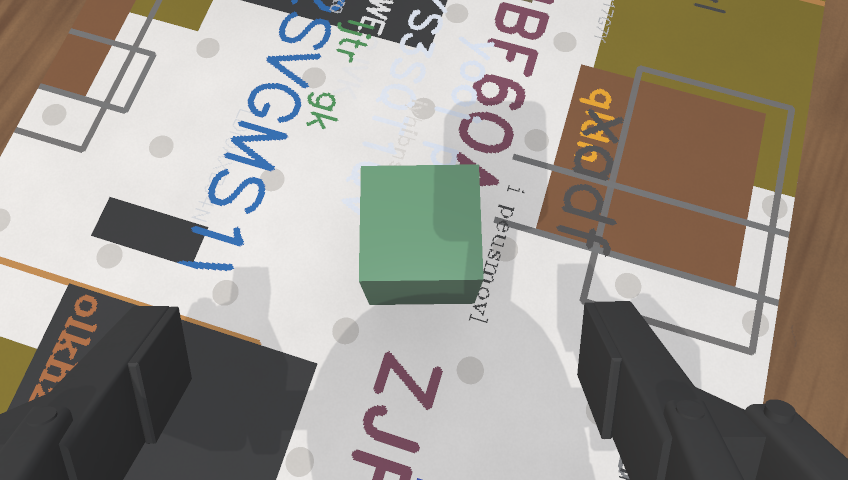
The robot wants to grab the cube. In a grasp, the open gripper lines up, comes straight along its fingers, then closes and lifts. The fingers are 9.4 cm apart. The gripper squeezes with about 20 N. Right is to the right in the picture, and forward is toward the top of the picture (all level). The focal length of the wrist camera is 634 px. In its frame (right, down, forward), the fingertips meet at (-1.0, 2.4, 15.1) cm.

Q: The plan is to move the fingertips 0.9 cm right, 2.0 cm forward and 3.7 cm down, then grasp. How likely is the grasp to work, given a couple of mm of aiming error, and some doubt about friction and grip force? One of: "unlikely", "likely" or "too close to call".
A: likely

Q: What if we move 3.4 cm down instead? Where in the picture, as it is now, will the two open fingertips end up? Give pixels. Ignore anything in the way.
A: (228, 358) and (553, 355)

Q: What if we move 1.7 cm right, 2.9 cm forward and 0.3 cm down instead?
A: (269, 232) and (636, 228)

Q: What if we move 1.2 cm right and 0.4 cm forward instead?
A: (239, 325) and (630, 321)

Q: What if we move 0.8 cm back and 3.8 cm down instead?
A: (230, 388) and (552, 384)

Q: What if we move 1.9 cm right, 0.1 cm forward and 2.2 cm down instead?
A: (287, 351) and (632, 347)

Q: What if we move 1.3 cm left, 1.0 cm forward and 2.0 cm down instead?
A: (166, 317) and (511, 314)

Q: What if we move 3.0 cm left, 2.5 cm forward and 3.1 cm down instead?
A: (131, 272) and (448, 269)
